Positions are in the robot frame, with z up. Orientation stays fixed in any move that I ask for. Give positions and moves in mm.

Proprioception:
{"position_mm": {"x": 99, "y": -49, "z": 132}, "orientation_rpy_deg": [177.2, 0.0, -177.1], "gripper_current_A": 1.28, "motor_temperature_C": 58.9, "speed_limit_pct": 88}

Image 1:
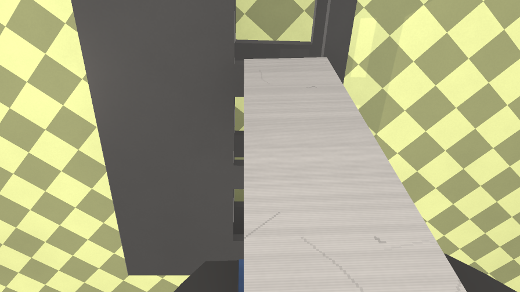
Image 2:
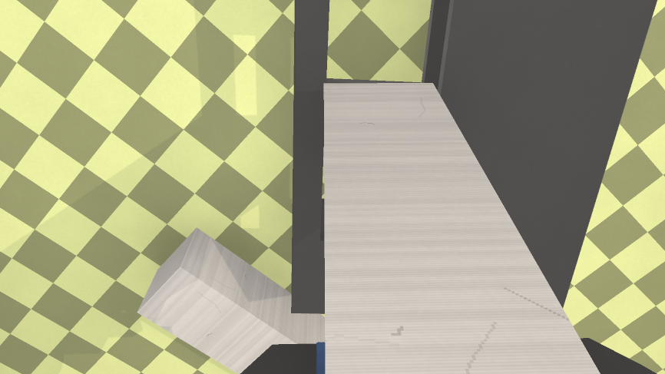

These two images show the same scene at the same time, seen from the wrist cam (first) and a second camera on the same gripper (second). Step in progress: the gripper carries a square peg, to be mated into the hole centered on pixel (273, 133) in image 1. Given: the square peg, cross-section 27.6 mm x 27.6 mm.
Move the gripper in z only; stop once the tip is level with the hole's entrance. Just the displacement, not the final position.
{"x": 0, "y": 0, "z": -9}
